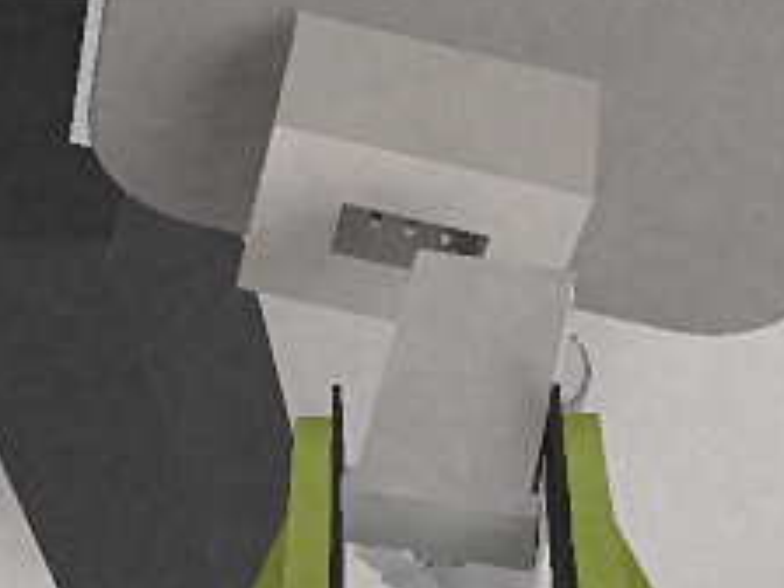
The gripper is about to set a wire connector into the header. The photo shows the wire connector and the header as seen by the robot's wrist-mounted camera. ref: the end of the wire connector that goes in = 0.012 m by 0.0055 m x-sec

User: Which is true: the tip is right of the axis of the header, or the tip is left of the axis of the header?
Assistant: right

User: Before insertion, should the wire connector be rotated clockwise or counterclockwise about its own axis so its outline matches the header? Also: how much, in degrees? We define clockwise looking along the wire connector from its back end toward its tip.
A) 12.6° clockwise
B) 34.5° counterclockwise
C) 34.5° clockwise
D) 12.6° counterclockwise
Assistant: A

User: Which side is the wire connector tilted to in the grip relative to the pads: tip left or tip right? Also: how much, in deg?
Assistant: right, 12.0°

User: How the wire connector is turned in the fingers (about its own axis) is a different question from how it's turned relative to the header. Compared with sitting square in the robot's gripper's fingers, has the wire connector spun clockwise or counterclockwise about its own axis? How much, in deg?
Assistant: clockwise, 0.3°

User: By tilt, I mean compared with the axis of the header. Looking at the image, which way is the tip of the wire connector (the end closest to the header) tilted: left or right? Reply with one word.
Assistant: right

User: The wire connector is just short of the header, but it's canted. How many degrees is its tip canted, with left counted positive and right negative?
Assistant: -5.4°

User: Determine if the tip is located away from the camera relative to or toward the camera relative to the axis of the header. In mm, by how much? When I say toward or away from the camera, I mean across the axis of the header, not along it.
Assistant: toward, 9.4 mm

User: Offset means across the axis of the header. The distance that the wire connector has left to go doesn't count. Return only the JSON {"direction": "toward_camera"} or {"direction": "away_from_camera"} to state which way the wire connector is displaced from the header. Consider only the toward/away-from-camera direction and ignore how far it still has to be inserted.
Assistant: {"direction": "toward_camera"}

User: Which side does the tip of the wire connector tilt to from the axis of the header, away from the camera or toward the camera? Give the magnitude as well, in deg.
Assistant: away, 0.8°

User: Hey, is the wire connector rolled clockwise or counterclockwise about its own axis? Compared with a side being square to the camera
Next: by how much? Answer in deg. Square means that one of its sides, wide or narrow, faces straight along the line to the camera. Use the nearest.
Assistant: counterclockwise, 7.7°

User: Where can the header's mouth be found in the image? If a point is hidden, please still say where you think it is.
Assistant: (408, 244)

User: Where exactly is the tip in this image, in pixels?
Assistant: (495, 282)

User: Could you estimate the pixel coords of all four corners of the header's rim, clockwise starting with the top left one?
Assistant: (342, 202), (490, 236), (473, 284), (328, 251)

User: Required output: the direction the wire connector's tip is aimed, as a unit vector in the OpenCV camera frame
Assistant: [0.20, -0.69, 0.70]

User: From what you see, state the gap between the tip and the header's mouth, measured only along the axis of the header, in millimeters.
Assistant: 12.0 mm

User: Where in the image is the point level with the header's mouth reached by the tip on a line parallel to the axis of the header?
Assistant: (506, 174)

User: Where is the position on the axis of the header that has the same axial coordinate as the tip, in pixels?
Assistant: (393, 351)

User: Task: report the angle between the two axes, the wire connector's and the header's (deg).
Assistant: 5.5°
